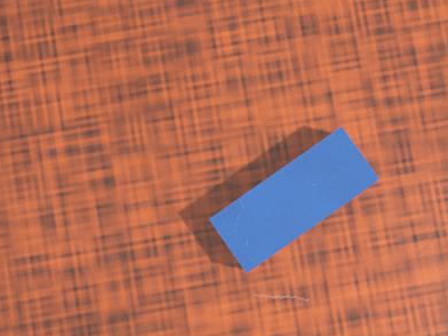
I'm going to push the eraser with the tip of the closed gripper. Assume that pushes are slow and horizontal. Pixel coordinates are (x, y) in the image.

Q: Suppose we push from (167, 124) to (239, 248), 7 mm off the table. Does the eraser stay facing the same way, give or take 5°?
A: No.
